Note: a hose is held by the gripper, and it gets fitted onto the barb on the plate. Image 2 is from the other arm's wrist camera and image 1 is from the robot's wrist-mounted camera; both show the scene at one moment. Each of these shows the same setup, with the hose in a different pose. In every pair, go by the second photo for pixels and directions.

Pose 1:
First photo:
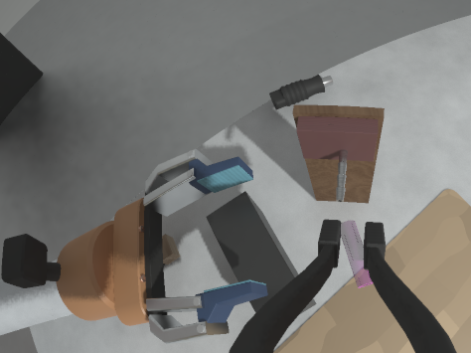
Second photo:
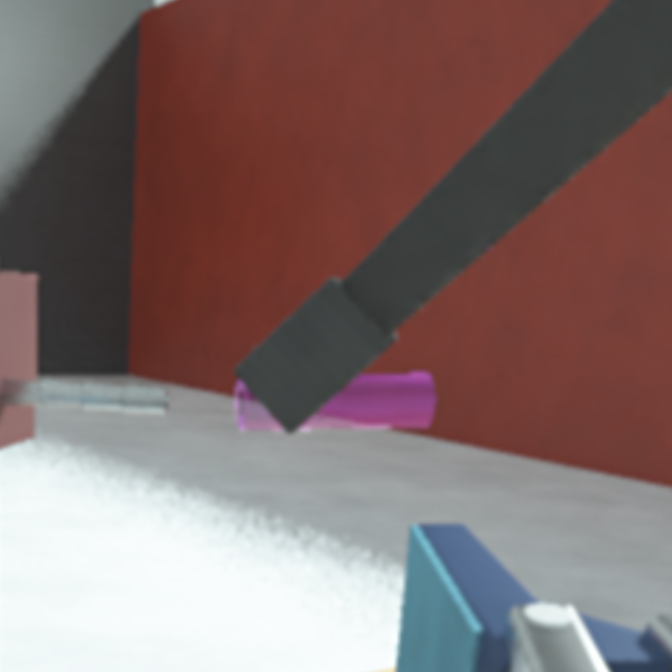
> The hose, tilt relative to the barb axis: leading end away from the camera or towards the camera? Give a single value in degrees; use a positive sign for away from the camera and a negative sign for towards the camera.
-20.5
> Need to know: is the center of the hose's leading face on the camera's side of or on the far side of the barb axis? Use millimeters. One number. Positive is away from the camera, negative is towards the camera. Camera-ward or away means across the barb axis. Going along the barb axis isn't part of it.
+4.0

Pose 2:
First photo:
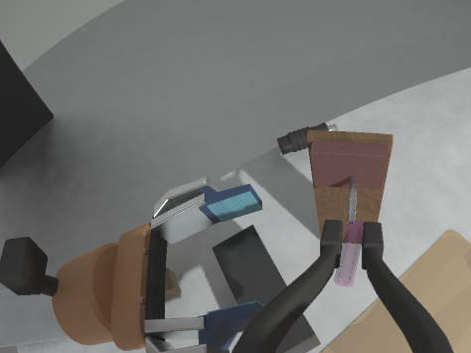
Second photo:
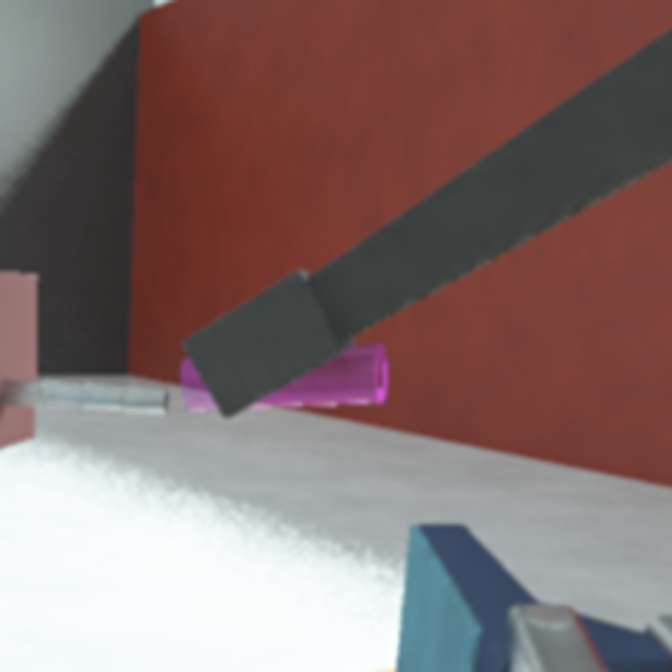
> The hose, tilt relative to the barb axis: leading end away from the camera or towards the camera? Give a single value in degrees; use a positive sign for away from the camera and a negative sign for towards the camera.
+8.5
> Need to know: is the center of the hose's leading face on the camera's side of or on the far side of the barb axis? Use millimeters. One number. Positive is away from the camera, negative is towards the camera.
+2.4
